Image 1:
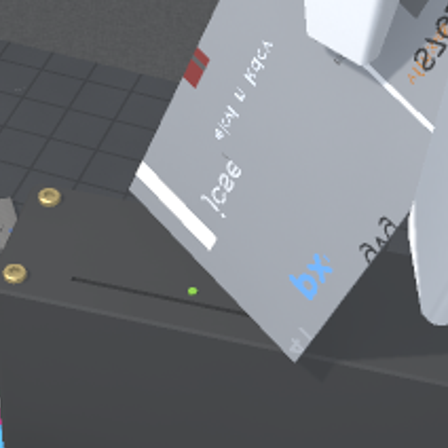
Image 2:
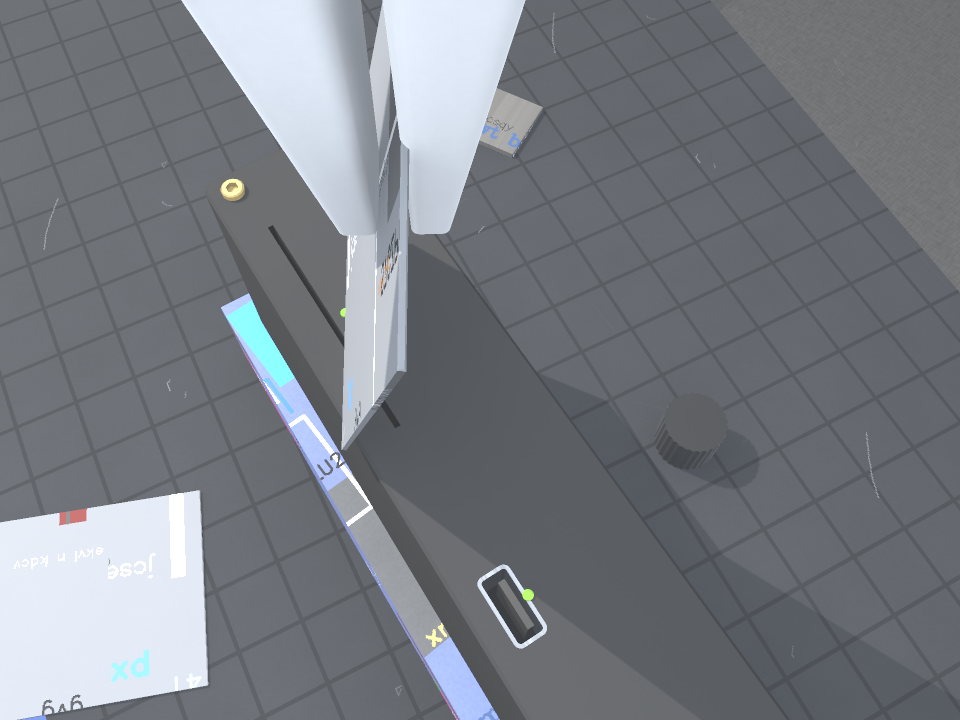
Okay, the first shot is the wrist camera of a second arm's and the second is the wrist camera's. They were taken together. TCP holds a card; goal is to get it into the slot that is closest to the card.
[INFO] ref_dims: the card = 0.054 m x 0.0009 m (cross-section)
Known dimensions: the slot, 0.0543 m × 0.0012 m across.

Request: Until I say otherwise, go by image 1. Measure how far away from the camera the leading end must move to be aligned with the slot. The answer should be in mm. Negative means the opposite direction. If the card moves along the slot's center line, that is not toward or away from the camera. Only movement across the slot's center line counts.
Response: -2.2

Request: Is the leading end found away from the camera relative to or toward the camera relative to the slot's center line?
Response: Away

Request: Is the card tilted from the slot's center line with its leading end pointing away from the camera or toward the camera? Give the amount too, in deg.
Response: 1° away

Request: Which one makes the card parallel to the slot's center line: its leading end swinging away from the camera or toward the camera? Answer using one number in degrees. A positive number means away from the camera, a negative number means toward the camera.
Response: -1

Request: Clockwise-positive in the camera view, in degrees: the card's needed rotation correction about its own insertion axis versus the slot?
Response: -31°

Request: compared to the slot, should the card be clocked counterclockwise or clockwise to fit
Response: counterclockwise

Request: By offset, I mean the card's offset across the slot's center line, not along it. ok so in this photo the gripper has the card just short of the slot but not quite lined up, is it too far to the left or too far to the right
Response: too far to the right

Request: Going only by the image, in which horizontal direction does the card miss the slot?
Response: Rightward

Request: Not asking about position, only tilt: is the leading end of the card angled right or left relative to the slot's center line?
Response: Left
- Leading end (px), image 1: (211, 274)
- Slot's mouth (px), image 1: (189, 302)
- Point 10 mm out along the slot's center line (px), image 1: (192, 269)
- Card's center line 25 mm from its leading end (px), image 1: (260, 193)
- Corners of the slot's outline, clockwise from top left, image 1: (76, 277), (305, 324), (304, 328), (75, 281)
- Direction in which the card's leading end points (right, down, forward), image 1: [-0.33, 0.50, 0.80]
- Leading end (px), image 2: (347, 311)
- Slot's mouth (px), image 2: (330, 321)
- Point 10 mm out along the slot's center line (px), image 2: (323, 296)
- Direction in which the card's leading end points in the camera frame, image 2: [-0.21, 0.19, 0.96]
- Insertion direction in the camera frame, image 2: [-0.01, 0.44, 0.90]
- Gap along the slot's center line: 7.1 mm
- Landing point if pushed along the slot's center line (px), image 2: (351, 328)
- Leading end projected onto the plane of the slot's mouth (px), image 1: (208, 297)

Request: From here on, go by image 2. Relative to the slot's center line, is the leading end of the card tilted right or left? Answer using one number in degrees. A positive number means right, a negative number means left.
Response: -7

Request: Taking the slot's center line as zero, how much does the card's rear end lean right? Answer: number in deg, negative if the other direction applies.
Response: 7
